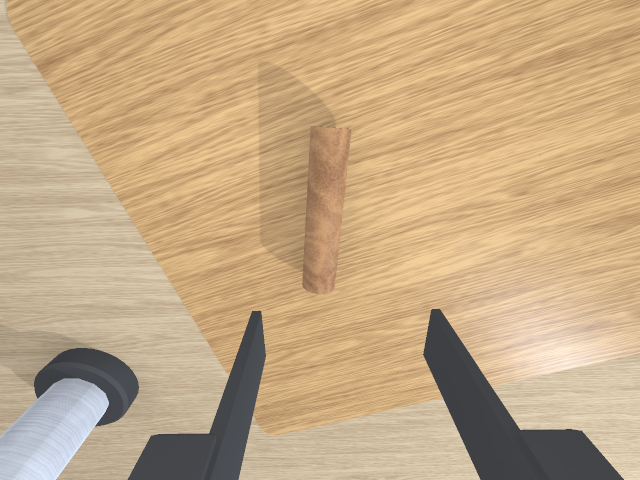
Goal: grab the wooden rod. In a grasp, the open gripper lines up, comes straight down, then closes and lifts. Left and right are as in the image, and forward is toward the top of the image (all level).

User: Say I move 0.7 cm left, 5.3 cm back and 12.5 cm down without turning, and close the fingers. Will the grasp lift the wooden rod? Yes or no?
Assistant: Yes

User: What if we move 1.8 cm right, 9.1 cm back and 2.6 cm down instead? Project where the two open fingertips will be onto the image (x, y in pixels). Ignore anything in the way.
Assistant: (313, 424) and (417, 423)

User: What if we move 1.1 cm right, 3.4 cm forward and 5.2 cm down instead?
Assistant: (299, 209) and (421, 208)

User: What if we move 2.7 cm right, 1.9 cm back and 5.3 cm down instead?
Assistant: (329, 296) and (435, 295)
